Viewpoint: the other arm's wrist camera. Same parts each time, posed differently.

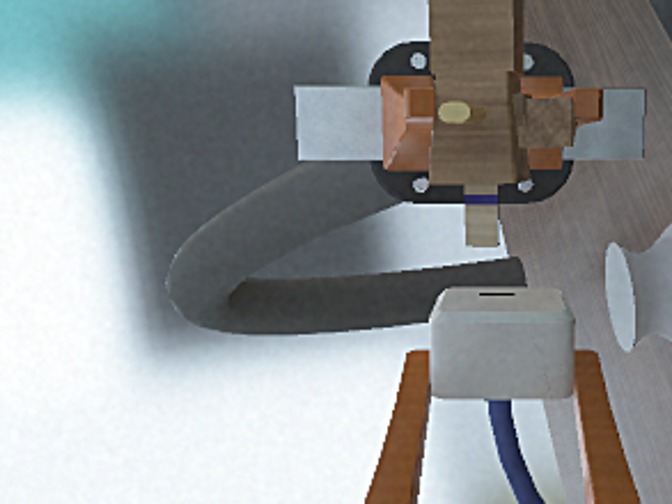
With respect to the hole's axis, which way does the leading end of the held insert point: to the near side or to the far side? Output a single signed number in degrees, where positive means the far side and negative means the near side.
0
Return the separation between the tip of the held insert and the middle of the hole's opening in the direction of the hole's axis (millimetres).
10.8

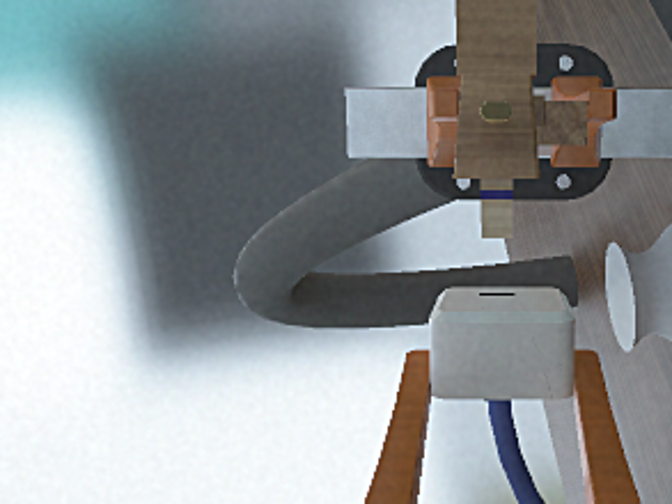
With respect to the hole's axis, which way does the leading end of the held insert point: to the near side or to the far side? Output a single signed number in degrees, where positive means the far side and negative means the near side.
0
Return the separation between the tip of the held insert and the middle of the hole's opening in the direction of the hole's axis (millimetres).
11.3
